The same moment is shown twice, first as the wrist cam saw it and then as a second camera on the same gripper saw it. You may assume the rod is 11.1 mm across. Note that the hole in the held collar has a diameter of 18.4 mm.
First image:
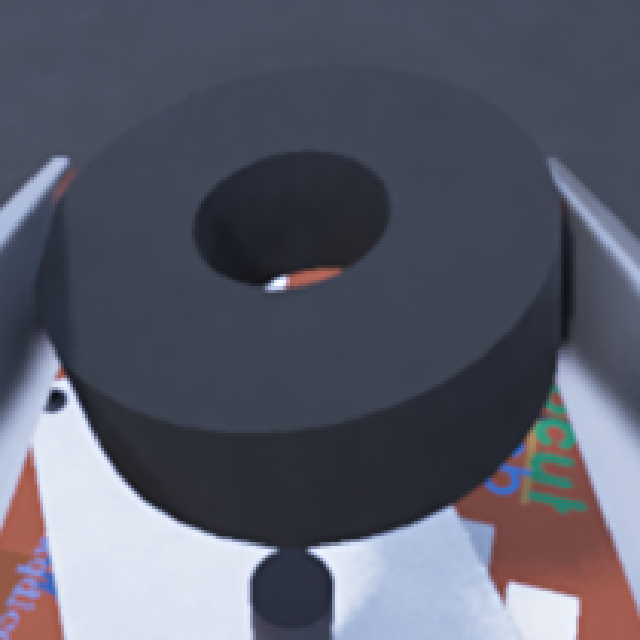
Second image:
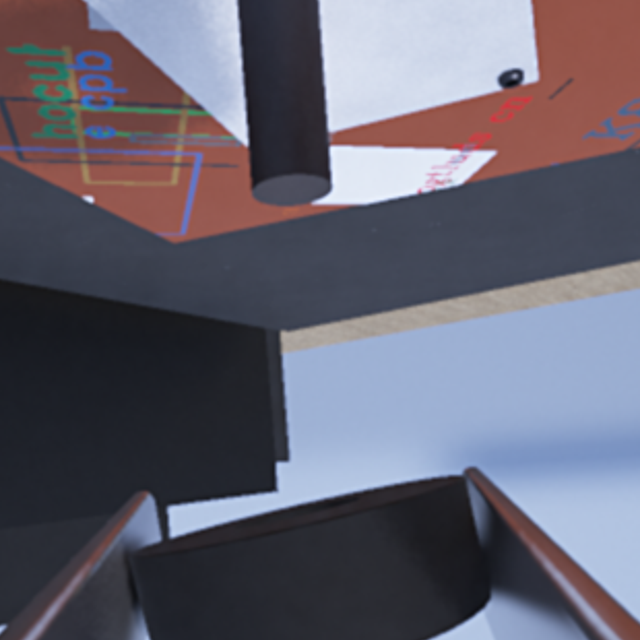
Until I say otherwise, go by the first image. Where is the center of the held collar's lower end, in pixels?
(317, 334)
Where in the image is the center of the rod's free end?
(291, 586)
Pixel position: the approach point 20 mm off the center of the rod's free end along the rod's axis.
(290, 495)
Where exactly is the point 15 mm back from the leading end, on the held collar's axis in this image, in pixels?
(293, 226)
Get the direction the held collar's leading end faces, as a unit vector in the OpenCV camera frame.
[0.15, 0.76, 0.64]
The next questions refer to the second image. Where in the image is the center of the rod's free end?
(292, 191)
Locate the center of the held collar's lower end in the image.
(296, 512)
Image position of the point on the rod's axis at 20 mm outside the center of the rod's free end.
(303, 340)
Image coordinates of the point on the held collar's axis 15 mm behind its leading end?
(320, 614)
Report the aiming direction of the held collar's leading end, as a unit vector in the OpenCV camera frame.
[-0.23, -0.97, -0.04]
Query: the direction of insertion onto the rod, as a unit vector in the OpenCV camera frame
[-0.08, -1.00, -0.05]
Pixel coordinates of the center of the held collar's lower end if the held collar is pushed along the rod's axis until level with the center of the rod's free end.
(272, 201)
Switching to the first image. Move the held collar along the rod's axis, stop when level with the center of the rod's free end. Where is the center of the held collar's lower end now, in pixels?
(314, 564)
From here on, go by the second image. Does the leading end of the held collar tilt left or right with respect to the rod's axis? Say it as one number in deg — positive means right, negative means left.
-9
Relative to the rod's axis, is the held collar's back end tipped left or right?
Right
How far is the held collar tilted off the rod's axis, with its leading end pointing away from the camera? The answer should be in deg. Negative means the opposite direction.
1
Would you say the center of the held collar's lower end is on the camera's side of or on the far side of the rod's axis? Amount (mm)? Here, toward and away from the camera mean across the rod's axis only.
Far side, 3 mm
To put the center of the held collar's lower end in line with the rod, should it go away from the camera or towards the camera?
Towards
